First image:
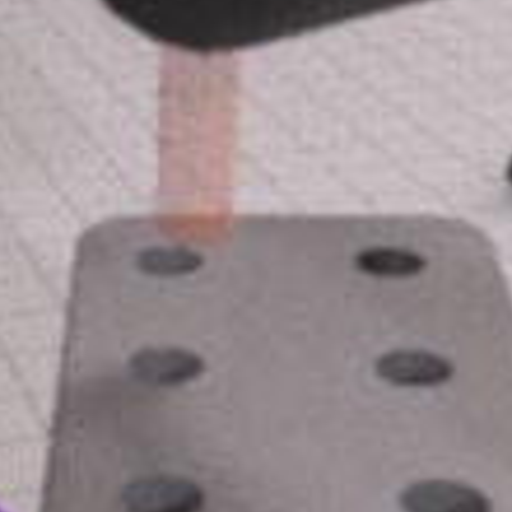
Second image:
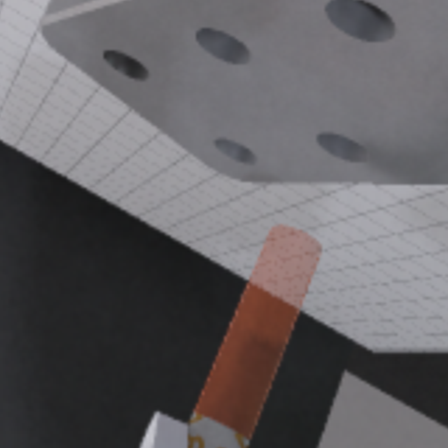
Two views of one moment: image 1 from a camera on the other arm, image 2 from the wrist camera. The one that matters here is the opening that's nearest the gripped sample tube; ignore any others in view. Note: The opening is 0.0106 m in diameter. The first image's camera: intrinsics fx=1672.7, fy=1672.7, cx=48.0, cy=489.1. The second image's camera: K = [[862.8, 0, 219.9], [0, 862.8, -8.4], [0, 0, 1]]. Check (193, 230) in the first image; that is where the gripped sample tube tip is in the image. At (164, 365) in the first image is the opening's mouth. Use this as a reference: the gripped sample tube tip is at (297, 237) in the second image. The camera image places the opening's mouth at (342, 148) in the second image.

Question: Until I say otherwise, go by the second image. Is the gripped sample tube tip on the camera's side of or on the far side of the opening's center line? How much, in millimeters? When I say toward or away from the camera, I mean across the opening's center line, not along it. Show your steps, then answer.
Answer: The second image: tip at (297, 237), opening at (342, 148)
The first image: tip at (193, 230), opening at (164, 365)
Let g be the gap along the axis, d the offset away from the second image's camera, and s the offset to the right in the second image
s ≈ -1.6 mm
In the second image it looks 17.1 mm out along the axis: 0.92 g + 0.38 d = 17.1
In the first image it looks 3.5 mm across the axis (right is positive): -0.63 d - 0.78 s = 3.5
Solving: g = 20.1 mm, d = -3.6 mm
Answer: camera's side, 3.6 mm
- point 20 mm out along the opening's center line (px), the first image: (166, 225)
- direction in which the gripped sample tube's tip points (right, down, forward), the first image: [0.02, 0.83, 0.56]
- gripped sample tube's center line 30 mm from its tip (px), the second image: (227, 411)
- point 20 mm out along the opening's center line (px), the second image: (303, 246)
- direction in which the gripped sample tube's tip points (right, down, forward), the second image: [0.41, -0.77, 0.50]
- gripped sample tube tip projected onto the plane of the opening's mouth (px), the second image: (337, 137)
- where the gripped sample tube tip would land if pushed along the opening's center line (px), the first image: (190, 371)
